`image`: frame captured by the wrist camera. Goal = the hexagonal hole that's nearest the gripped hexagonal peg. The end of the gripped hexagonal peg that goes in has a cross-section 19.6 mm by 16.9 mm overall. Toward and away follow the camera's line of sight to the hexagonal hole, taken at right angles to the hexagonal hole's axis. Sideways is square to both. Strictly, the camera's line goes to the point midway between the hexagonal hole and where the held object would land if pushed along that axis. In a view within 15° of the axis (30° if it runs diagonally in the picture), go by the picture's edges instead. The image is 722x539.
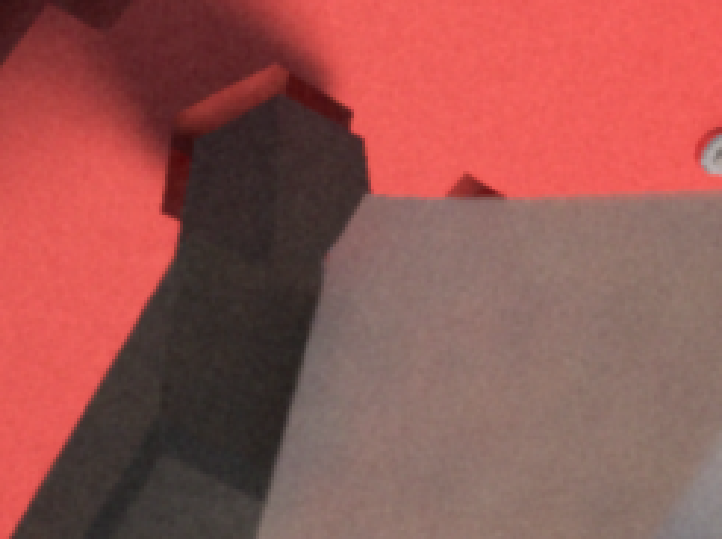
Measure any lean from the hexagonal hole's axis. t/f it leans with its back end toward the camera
true
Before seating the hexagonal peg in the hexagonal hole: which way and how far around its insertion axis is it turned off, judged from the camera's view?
counterclockwise 9°
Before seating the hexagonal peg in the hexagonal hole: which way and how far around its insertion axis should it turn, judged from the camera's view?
clockwise 9°
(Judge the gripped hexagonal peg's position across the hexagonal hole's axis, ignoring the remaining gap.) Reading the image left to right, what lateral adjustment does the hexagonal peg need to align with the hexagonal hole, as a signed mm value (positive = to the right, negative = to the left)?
-1 mm
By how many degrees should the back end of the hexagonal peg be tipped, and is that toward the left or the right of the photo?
13°, toward the right.
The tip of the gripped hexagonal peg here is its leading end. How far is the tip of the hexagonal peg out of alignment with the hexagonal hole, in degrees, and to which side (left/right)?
13 degrees, right
